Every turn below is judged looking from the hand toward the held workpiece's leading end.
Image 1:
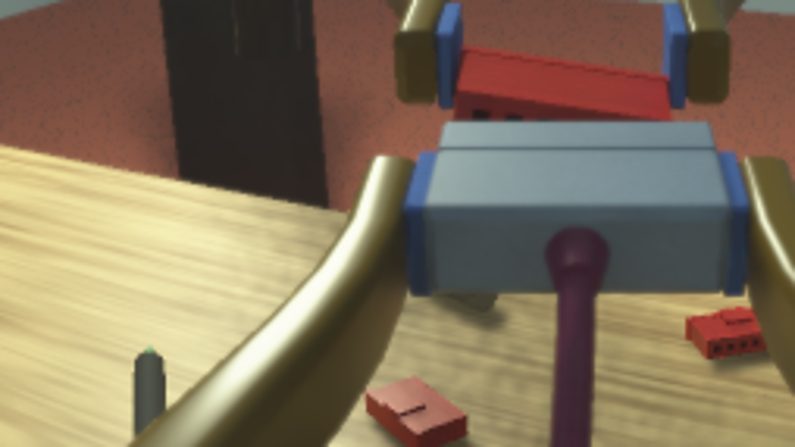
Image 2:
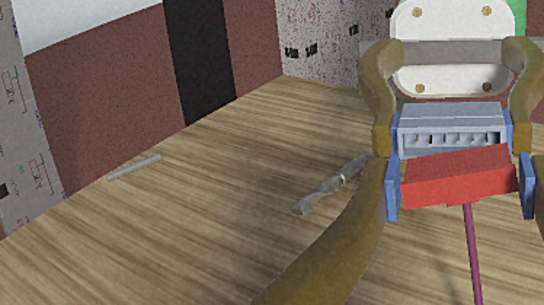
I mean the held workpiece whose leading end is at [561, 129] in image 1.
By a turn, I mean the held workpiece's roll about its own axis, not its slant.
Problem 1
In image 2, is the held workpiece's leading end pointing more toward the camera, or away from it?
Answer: Away
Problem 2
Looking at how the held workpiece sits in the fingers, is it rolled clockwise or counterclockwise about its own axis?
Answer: Counterclockwise
